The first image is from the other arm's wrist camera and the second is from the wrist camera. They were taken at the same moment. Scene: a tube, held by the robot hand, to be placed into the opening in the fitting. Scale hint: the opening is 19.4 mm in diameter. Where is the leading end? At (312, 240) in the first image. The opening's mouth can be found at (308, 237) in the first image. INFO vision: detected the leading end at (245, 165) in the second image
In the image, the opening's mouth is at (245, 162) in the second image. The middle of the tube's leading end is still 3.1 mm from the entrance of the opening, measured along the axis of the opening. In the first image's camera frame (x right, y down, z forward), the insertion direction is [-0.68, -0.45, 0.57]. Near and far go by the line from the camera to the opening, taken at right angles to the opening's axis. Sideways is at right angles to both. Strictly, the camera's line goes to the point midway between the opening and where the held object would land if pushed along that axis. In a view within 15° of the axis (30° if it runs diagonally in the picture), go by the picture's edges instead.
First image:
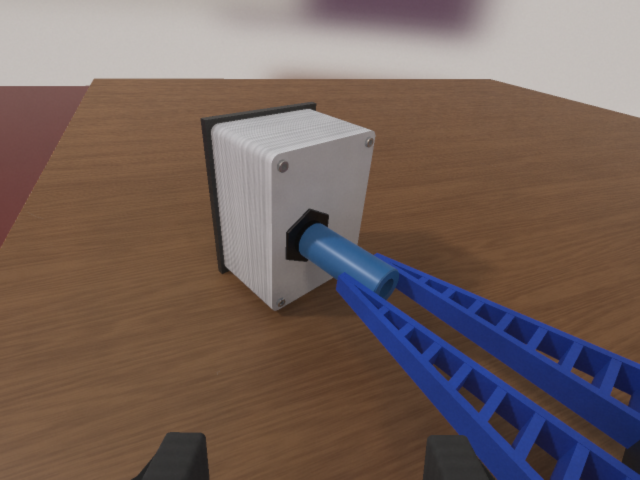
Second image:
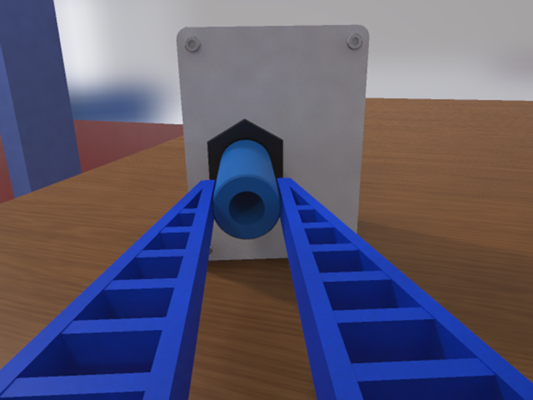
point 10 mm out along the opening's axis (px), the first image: (322, 246)
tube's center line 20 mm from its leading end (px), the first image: (340, 258)
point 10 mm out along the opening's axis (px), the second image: (246, 169)
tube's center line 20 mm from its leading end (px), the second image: (246, 180)
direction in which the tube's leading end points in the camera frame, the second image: [-0.04, -0.33, 0.94]
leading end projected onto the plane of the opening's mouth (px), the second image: (245, 163)
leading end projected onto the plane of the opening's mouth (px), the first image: (308, 237)
